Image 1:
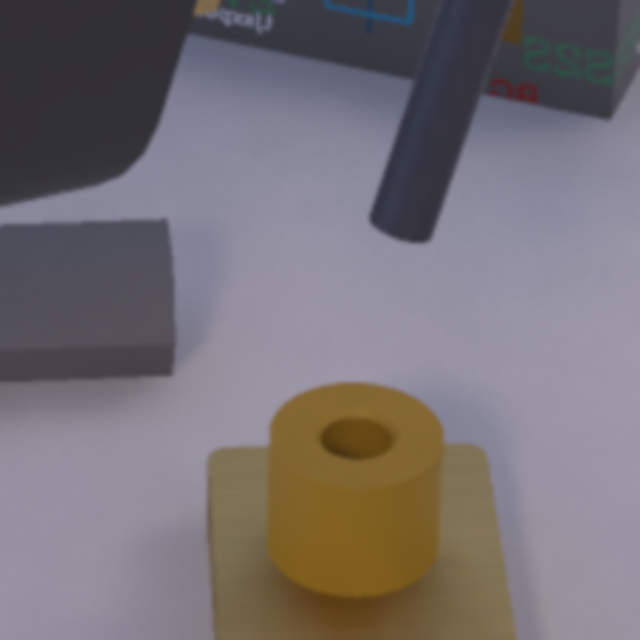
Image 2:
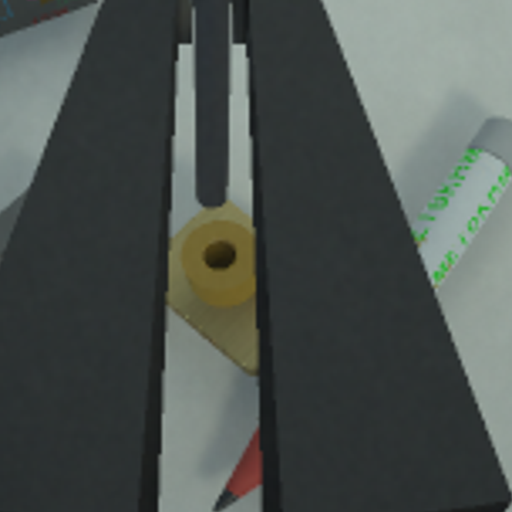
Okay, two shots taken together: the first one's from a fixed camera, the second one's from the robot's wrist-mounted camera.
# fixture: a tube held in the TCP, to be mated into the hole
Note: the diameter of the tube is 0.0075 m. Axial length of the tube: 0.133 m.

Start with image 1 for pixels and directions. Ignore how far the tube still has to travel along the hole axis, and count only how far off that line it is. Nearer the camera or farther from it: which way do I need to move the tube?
Nearer the camera.
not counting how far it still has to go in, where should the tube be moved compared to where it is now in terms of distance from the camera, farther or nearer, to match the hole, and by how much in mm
nearer, 3.8 mm
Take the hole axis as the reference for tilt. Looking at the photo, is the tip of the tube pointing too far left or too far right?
It's pointing too far left.
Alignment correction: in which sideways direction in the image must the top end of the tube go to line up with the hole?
Left
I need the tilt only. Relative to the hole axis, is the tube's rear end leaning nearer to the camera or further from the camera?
Further
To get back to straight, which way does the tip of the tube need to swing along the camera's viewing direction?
Away from the camera
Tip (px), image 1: (400, 226)
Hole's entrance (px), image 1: (356, 434)
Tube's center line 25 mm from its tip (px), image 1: (468, 25)
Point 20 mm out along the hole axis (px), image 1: (362, 288)
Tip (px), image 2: (212, 196)
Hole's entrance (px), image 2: (219, 254)
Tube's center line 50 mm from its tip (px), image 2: (212, 35)
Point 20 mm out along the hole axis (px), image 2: (212, 226)
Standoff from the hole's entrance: 25.9 mm
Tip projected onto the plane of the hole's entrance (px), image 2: (221, 235)
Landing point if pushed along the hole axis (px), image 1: (392, 415)
